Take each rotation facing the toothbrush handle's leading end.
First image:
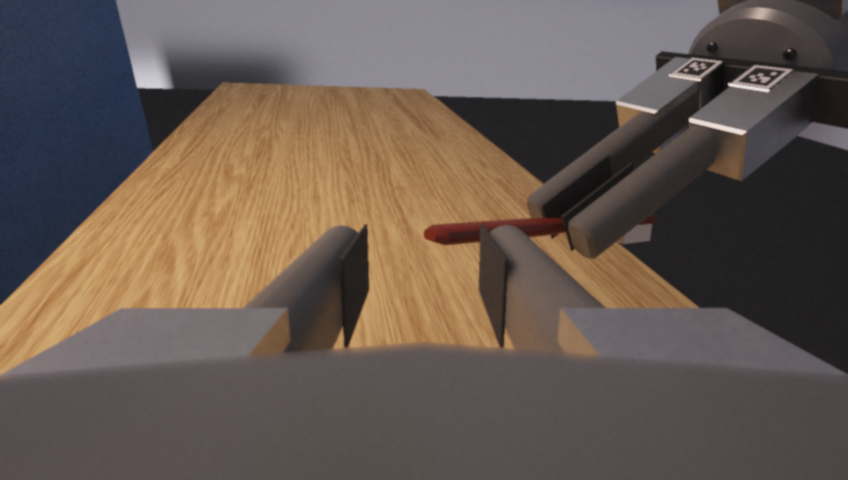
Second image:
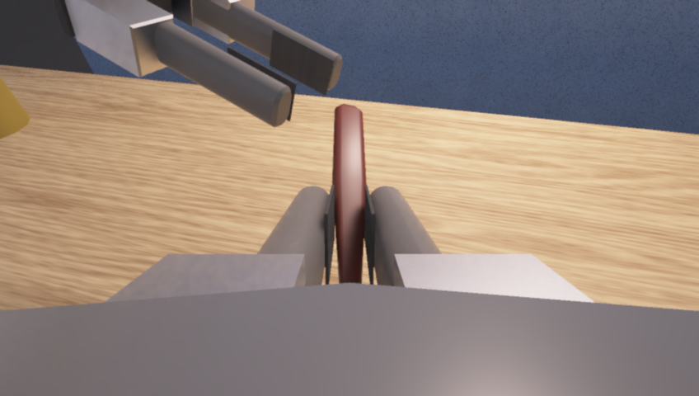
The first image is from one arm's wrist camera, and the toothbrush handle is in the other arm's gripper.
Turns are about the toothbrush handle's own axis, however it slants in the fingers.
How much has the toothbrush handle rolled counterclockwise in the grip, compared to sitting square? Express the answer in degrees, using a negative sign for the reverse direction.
15
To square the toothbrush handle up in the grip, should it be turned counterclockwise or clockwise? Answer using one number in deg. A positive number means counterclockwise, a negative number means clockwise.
-15
